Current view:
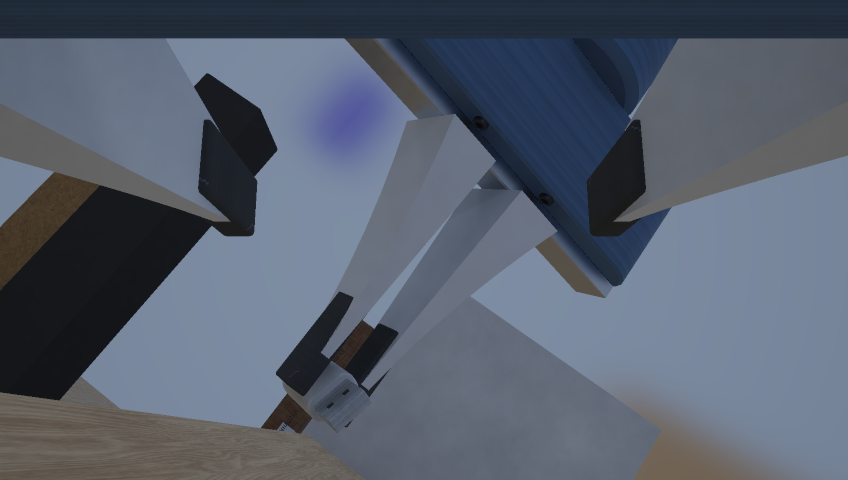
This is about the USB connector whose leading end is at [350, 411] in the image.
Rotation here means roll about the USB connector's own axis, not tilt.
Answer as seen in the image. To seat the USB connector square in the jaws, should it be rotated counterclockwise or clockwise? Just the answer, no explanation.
counterclockwise

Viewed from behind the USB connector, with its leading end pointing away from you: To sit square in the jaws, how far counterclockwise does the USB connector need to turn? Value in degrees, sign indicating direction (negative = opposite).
-14

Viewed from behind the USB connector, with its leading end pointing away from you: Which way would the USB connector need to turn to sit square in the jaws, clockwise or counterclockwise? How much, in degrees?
14° clockwise

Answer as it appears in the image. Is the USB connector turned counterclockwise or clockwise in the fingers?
clockwise
